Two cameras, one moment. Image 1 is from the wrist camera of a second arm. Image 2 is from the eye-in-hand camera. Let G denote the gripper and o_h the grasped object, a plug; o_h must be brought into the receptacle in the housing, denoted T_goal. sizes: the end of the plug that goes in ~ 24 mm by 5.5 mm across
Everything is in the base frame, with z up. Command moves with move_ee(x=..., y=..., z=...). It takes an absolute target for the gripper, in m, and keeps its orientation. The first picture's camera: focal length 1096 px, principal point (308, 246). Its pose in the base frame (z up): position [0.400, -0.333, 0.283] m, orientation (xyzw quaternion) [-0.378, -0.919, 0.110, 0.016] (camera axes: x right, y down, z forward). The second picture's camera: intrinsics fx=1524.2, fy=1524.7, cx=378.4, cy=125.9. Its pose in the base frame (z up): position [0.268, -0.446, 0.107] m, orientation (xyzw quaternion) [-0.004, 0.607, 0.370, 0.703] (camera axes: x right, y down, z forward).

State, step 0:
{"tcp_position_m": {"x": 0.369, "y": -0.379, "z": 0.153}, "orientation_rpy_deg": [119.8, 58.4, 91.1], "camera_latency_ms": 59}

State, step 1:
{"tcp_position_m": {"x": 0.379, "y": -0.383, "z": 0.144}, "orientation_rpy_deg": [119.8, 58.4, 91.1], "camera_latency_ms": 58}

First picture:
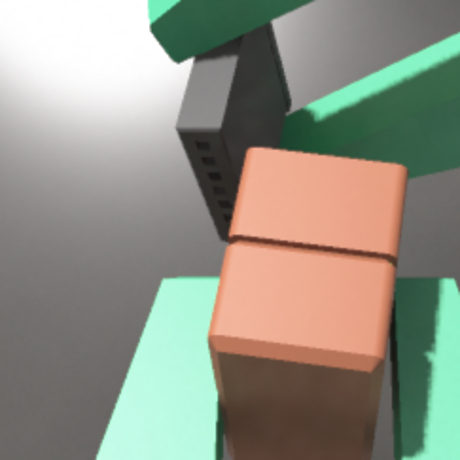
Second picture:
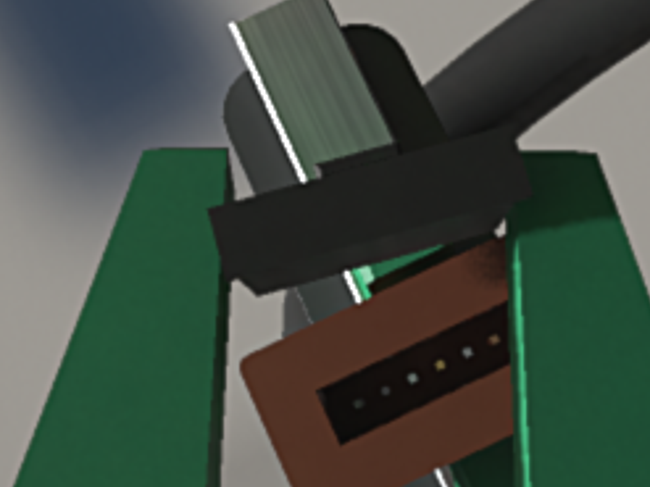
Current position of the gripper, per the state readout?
{"x": 0.379, "y": -0.383, "z": 0.144}
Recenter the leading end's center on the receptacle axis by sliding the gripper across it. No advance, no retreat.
move_ee(x=0.371, y=-0.372, z=0.143)
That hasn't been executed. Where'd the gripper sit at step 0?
{"x": 0.369, "y": -0.379, "z": 0.153}
